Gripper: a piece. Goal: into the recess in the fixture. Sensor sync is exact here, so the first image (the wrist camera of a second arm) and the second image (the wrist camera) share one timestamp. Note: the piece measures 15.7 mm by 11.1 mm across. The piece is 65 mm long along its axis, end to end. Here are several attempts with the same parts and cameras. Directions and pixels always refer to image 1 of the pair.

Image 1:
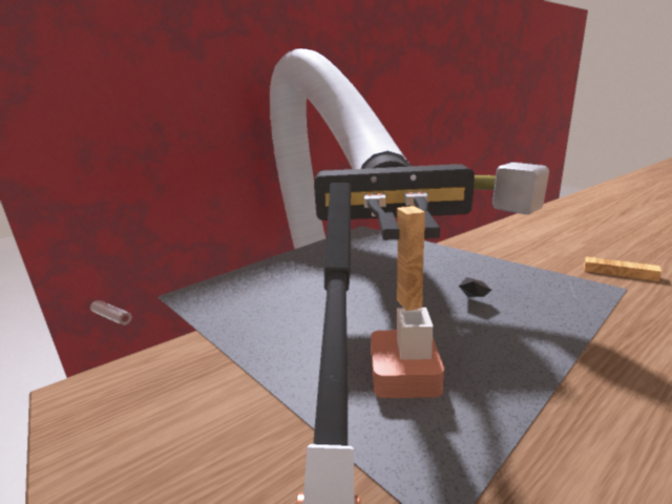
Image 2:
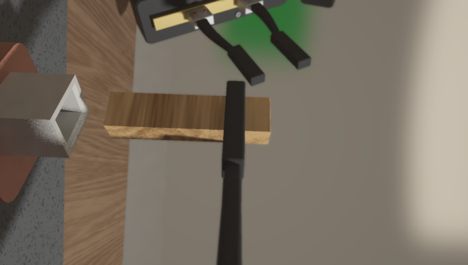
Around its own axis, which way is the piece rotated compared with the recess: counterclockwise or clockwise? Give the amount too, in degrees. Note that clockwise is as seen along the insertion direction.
16° counterclockwise

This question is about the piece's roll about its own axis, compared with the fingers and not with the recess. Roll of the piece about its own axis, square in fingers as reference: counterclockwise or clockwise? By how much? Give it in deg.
16° counterclockwise

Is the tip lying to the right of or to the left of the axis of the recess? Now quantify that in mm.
3 mm left

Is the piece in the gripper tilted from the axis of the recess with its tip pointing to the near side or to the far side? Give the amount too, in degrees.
0°

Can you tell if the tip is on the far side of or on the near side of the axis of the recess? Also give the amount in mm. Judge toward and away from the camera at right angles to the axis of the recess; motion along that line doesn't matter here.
6 mm to the near side

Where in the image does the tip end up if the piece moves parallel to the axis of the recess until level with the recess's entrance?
(409, 321)

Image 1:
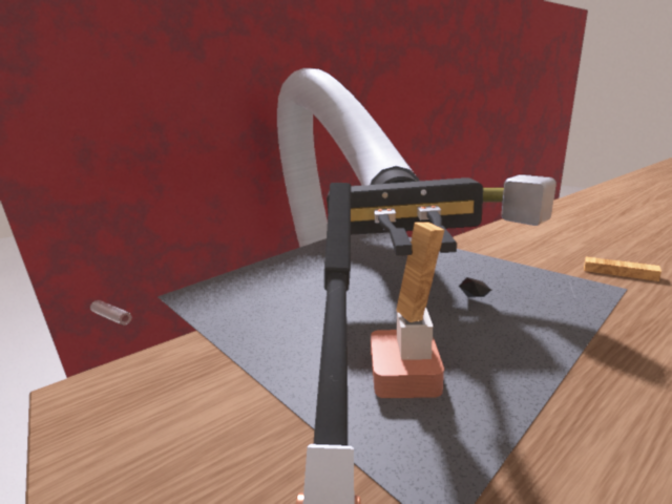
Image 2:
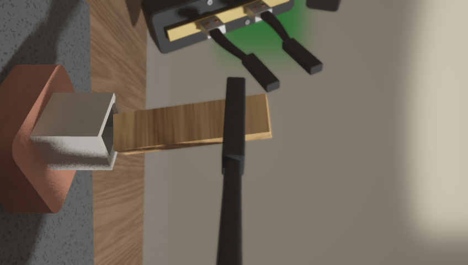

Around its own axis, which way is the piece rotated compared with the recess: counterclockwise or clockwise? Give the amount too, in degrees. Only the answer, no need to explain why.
30° counterclockwise

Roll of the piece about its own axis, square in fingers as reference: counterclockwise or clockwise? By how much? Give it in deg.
30° counterclockwise

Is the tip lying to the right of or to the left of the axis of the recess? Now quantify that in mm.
3 mm left

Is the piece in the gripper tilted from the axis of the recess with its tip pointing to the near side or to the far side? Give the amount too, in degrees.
2° to the near side

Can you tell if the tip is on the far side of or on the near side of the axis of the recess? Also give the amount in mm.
1 mm to the near side

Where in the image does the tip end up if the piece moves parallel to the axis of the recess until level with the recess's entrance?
(409, 317)
